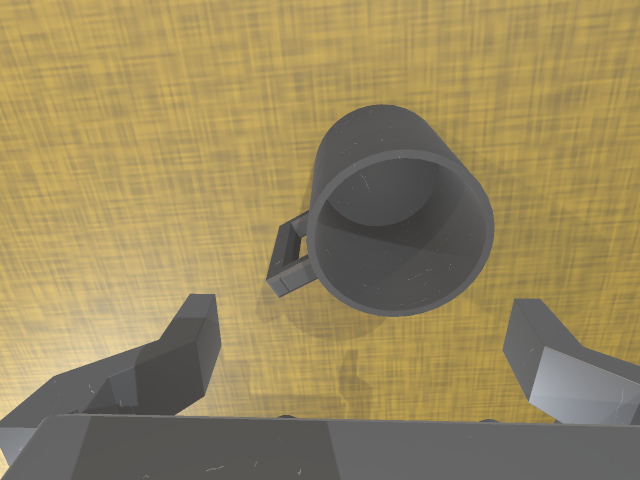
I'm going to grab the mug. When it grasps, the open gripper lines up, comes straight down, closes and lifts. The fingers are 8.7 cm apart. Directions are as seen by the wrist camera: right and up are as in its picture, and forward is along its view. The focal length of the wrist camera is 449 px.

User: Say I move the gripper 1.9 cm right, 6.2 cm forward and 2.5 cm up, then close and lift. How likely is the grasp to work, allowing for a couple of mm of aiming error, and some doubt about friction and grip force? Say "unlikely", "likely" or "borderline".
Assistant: borderline
